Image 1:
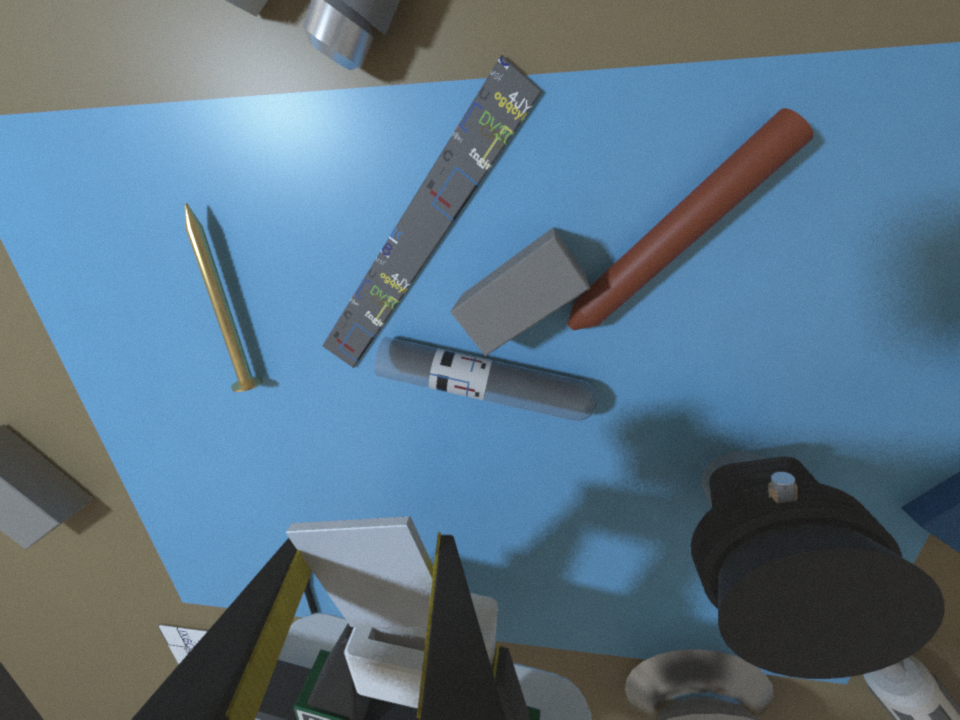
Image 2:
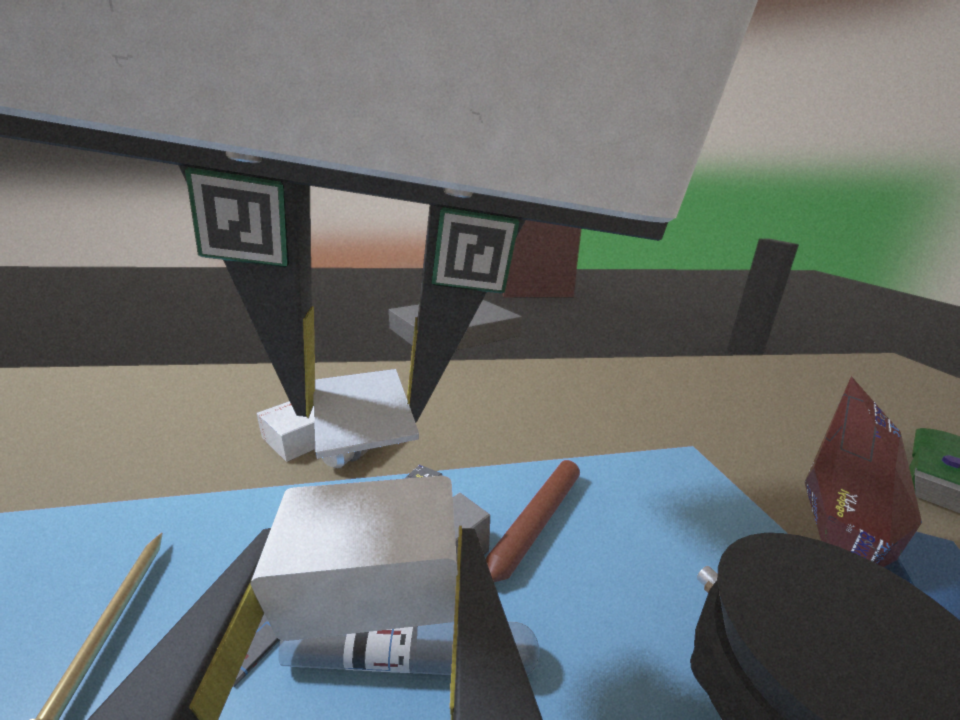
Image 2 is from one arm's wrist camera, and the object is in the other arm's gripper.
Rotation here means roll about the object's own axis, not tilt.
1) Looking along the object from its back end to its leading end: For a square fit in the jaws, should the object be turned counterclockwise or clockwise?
counterclockwise
